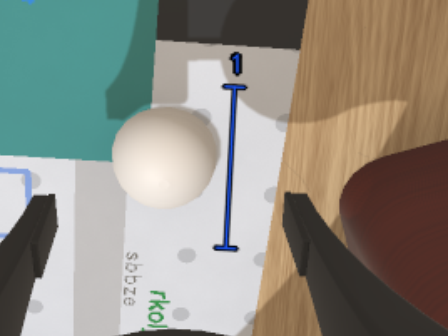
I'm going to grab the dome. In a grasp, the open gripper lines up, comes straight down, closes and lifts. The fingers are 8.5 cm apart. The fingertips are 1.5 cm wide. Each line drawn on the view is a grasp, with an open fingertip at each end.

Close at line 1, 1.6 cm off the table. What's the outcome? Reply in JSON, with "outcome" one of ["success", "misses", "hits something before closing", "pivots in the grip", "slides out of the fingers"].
{"outcome": "misses"}
